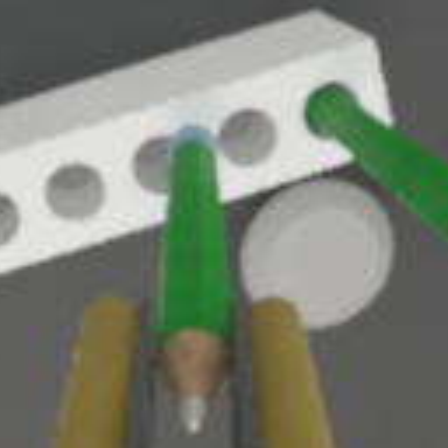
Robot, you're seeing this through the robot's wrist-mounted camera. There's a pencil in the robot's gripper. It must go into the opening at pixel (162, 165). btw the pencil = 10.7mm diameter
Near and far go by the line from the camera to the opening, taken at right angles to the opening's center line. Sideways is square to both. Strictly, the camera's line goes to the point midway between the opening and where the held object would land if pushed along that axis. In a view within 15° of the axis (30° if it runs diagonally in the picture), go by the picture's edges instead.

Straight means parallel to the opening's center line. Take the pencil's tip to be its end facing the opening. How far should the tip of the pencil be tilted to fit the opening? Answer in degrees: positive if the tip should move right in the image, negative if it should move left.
-8.5°
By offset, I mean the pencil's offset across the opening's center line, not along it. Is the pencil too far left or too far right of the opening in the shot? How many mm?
Right, 8.0 mm
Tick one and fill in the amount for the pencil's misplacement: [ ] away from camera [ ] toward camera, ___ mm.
Toward camera, 1.4 mm
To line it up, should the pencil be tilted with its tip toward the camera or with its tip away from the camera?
Tilt it 5.5° with its tip toward the camera.
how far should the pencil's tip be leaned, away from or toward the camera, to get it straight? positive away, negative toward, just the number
-5.5°
